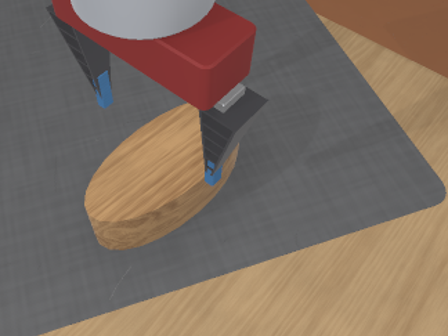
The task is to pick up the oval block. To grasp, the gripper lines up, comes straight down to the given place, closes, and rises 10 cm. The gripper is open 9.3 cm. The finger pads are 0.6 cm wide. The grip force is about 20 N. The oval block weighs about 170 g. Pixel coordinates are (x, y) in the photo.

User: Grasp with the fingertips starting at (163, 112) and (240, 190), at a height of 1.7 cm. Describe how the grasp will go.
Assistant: It's held firmly, and lifts cleanly.
